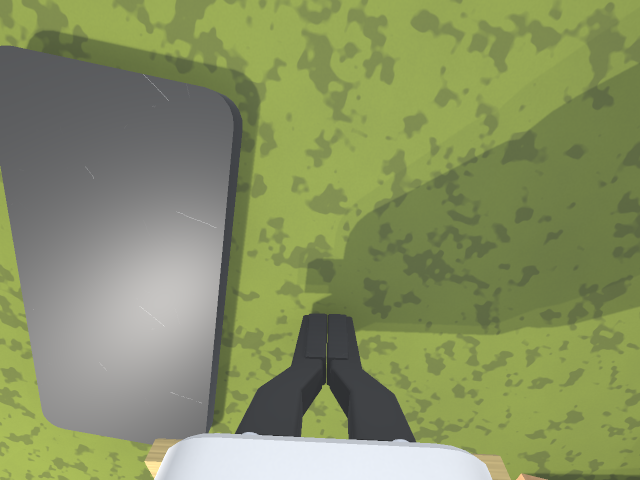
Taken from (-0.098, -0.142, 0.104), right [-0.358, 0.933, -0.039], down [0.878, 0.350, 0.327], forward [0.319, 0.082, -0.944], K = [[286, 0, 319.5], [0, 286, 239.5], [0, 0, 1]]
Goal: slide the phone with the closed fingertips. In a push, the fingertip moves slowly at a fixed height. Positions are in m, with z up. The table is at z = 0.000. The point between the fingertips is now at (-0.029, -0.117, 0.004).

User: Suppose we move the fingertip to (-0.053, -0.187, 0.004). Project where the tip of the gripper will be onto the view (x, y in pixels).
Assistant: (174, 214)

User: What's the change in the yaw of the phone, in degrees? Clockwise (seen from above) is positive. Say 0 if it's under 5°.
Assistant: -21
